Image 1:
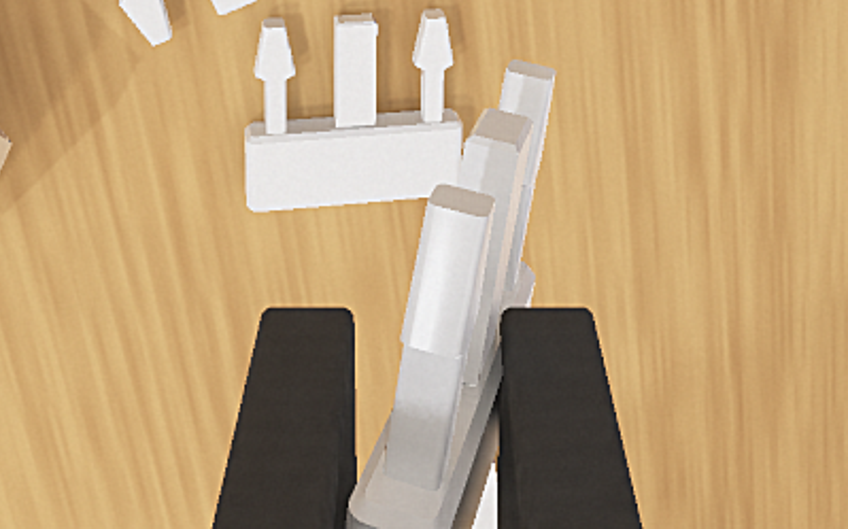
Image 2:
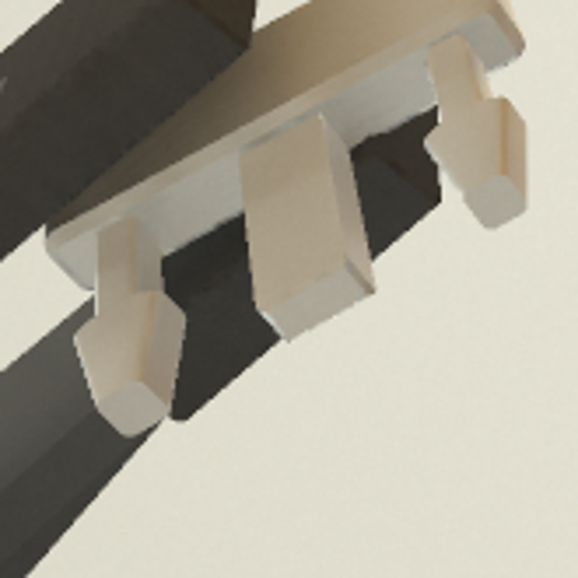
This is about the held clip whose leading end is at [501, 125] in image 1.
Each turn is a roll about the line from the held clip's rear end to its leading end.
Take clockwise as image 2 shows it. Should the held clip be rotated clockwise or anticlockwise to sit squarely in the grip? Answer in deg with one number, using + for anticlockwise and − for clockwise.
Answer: 14
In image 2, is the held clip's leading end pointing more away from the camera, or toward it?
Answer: Toward
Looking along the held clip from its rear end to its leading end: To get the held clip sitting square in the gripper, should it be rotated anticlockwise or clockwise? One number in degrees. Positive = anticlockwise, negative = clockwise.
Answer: -14
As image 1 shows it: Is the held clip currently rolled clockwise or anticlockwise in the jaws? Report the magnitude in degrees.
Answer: 14 degrees clockwise
